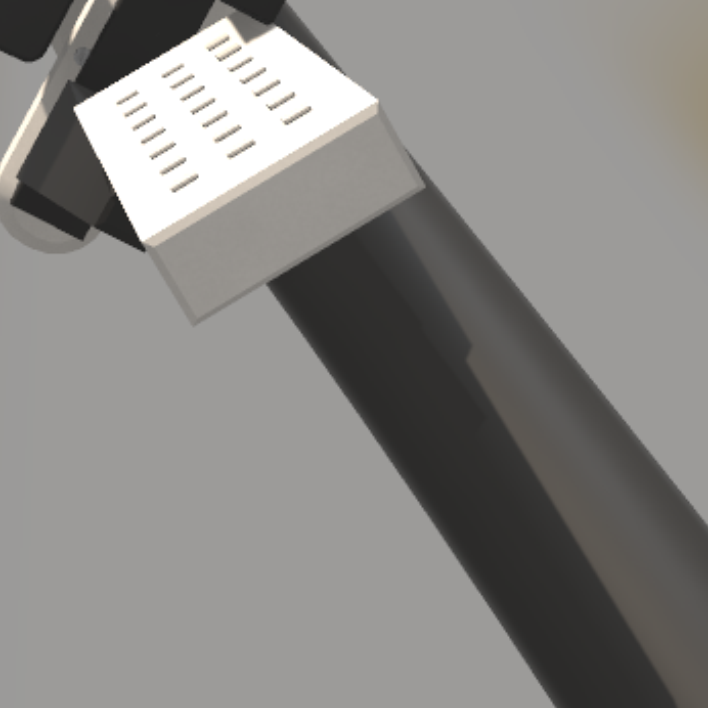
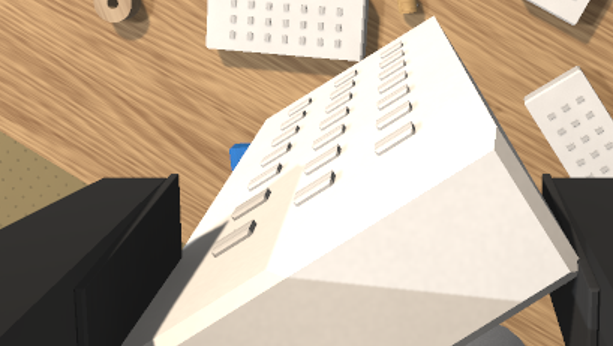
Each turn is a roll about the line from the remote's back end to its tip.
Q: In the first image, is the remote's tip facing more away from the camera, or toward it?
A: toward

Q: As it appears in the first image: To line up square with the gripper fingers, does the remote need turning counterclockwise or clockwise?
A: counterclockwise

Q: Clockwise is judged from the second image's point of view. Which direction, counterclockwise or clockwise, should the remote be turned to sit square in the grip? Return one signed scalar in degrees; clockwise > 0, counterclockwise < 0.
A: 32
